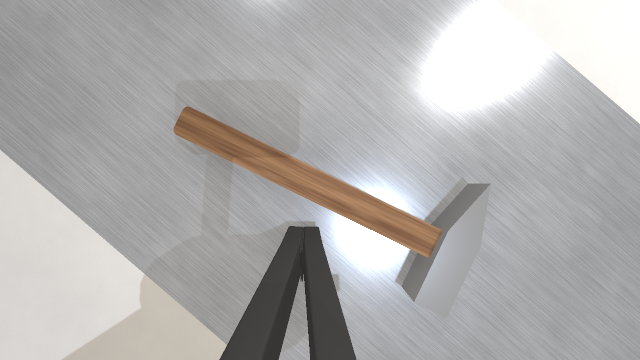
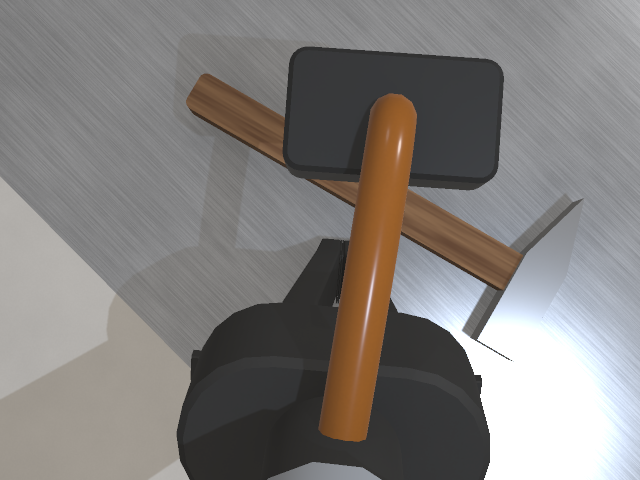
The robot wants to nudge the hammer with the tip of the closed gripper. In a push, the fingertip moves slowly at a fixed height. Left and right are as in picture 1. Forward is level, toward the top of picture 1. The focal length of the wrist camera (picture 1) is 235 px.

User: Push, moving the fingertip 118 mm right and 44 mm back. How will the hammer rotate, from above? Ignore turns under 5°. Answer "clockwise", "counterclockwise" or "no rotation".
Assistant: counterclockwise
